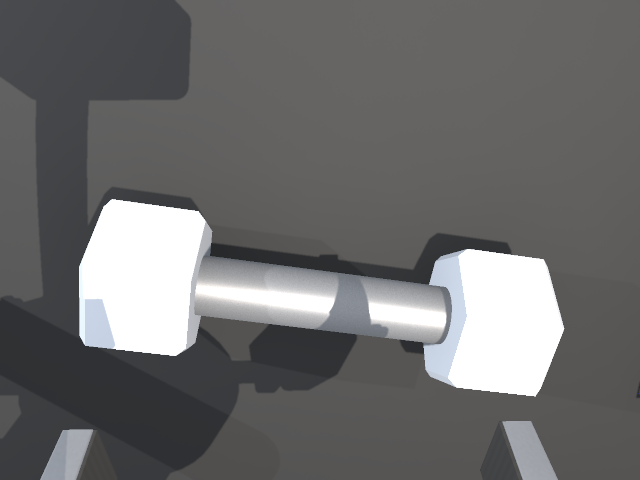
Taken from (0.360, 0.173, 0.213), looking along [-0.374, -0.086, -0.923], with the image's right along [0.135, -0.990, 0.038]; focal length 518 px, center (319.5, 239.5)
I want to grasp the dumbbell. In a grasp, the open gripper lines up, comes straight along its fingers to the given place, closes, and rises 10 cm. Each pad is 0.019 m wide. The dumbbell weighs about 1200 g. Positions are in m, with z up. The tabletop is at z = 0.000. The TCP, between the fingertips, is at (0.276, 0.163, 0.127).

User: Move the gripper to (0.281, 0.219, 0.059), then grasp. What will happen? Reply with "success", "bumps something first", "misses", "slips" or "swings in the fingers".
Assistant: misses

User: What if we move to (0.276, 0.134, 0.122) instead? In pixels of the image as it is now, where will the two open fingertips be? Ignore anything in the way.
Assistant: (245, 446) and (598, 438)

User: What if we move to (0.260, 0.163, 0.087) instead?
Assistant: (155, 392) and (429, 387)

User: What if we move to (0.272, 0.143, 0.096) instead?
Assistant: (221, 386) and (514, 381)
